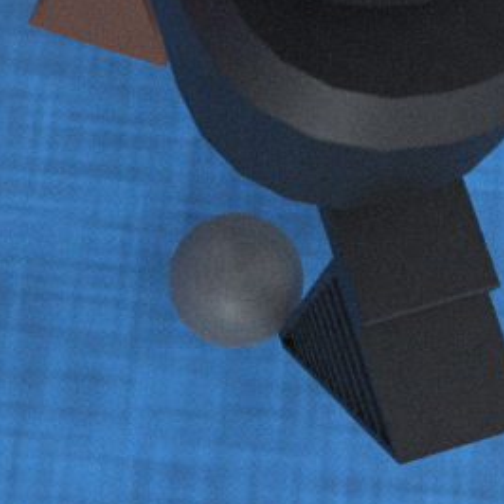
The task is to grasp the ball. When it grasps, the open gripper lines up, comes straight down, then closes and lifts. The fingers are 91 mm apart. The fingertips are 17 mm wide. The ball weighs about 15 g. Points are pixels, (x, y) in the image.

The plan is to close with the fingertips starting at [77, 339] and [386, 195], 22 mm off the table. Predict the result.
It's held firmly, and lifts cleanly.
